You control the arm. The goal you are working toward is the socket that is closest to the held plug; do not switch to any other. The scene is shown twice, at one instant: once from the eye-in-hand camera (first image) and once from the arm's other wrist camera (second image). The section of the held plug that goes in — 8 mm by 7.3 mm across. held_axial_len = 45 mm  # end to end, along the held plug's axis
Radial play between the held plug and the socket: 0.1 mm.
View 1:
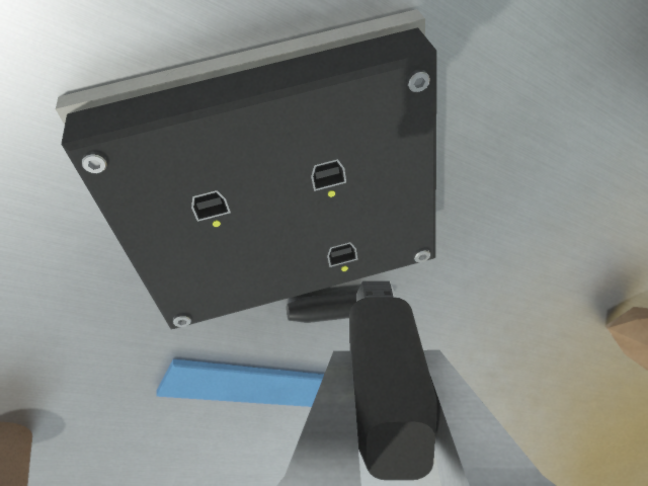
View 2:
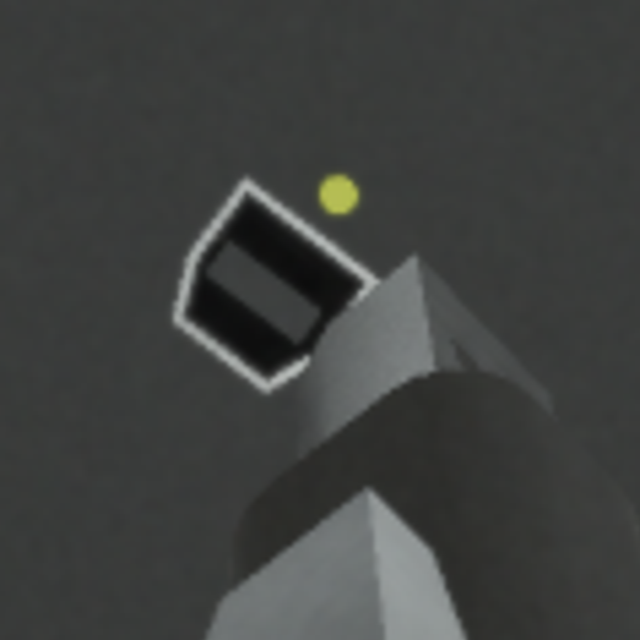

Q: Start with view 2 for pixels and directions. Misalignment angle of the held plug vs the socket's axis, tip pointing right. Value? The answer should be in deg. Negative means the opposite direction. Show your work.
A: Tip at (410, 378)
10 mm back along its center line: (429, 511)
If it were straight, that would be at (467, 392)
The difference has a component of 32.5 px left
At about 27.55 px/mm, that's 32.5 / 27.55 = 1.2 mm
Its back end leans asin(1.2 / 10) = 7° that way, so its tip points right
Final answer: 7
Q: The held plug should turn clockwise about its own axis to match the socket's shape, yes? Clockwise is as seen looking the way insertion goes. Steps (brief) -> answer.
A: Across its tip, its midline runs from (339, 433) to (482, 321)
Matched to the socket, that would run from (350, 443) to (471, 311)
So it's rolled about 10° clockwise
Final answer: No
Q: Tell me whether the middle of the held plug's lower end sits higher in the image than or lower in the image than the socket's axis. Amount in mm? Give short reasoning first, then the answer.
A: Tip at (410, 378), socket at (265, 292)
Gap along the axis ≈ 45.5 mm
Pushed straight in, it lands at (238, 335)
Its miss has a component of 42.2 px down in the image
Scale that way ≈ 18.7 px/mm
Offset = 42.2 / 18.7 = 2.3 mm
Final answer: 2.3 mm lower
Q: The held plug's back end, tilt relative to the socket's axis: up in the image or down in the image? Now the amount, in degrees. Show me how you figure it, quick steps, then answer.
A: Tip at (410, 378)
10 mm back along its center line: (429, 511)
If it were straight, that would be at (467, 392)
The difference has a component of 120.8 px down in the image
At about 28.47 px/mm, that's 120.8 / 28.47 = 4.2 mm
Its back end leans asin(4.2 / 10) = 25° that way, so its tip points up in the image
Final answer: 25 degrees down
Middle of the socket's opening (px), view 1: (328, 174)
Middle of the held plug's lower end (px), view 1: (375, 296)
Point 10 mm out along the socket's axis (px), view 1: (337, 198)
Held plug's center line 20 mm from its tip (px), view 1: (384, 349)
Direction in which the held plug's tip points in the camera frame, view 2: [0.01, -0.38, 0.93]
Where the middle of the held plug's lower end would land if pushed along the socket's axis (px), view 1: (326, 166)
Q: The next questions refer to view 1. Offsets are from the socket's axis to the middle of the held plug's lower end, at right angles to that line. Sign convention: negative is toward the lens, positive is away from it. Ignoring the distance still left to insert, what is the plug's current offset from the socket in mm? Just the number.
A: -2.7
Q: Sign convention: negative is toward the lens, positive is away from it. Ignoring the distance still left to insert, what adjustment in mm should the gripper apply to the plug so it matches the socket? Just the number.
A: 2.7
